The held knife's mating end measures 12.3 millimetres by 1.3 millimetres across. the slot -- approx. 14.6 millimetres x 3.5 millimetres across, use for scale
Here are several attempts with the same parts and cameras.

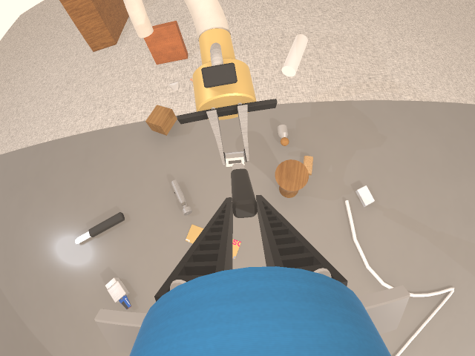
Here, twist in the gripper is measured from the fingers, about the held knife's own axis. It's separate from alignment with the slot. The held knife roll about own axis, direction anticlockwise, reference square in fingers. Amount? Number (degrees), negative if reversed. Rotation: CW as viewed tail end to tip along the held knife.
0
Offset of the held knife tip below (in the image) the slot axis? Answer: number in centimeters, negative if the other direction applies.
-0.04

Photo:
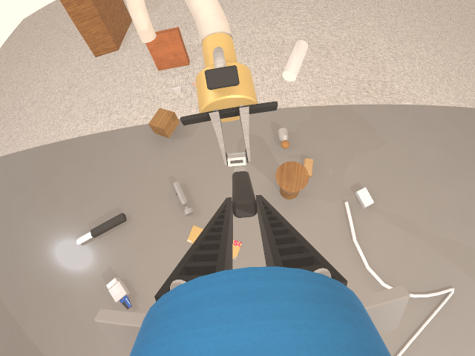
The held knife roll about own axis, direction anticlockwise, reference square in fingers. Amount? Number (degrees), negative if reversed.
0
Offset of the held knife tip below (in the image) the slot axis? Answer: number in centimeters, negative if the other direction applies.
0.29
